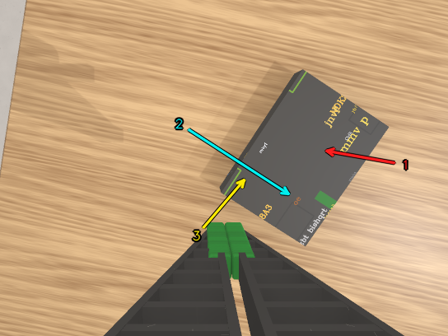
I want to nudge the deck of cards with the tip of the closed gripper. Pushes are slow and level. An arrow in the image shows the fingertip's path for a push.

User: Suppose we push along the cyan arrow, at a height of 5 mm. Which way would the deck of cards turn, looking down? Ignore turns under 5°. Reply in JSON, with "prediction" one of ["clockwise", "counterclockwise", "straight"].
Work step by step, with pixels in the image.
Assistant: The push goes from (189, 129) to (288, 193).
In the image, it goes mostly right.
The center of mass is at (299, 158).
The push's line passes below the center of mass.
Pushing right, below the center of mass, turns it counterclockwise.
Answer: {"prediction": "counterclockwise"}
